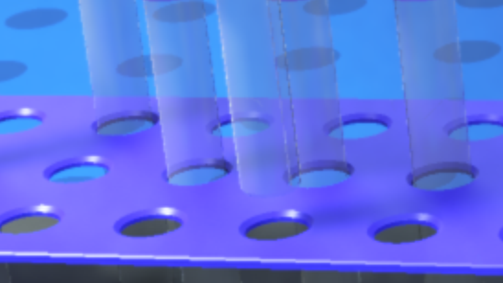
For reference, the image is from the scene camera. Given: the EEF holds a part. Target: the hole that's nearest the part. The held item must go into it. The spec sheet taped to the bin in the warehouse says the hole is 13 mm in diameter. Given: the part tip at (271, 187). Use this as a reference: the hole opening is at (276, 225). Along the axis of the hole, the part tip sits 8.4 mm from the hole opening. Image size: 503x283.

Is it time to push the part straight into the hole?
Yes. It's lined up and straight, so push it straight in.
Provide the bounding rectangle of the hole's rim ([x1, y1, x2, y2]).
[243, 212, 308, 238]
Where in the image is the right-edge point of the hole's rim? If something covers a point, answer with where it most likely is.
(308, 221)
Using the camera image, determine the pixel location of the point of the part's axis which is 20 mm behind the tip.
(259, 92)
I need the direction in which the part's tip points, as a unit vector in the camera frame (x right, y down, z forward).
[0.09, 0.93, 0.37]
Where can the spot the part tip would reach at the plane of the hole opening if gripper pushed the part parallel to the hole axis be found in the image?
(276, 226)
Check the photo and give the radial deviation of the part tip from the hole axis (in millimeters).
0
